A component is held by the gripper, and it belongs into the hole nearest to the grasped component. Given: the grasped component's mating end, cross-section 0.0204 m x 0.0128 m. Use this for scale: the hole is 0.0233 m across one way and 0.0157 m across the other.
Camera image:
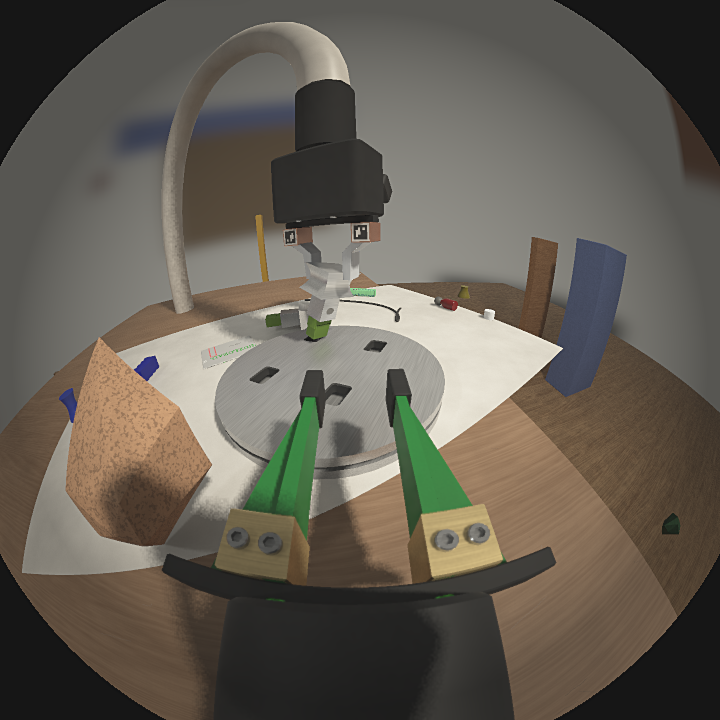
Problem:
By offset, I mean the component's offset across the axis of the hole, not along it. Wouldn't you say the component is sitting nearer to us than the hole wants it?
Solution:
Yes
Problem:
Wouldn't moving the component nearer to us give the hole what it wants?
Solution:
No
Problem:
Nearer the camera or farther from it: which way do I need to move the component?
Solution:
Farther from it.
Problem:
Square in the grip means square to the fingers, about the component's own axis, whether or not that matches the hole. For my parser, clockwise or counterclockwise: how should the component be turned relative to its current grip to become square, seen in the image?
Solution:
counterclockwise
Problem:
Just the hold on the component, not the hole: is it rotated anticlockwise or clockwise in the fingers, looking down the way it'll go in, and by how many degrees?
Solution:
Clockwise, 14°
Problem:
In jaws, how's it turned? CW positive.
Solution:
+14°
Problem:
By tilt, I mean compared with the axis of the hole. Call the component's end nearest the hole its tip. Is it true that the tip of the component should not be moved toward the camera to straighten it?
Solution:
No
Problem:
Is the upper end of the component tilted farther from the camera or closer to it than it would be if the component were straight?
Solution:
closer
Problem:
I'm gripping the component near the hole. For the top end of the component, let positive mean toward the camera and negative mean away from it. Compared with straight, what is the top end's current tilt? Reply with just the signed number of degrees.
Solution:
5
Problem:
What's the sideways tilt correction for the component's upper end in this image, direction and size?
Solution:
Left, 18°
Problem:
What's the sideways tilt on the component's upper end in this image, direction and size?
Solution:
Right, 18°
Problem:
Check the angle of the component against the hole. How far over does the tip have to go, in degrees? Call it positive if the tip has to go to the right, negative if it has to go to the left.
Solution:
+18°
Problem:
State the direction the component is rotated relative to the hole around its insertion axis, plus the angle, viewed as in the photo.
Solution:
clockwise, 15°
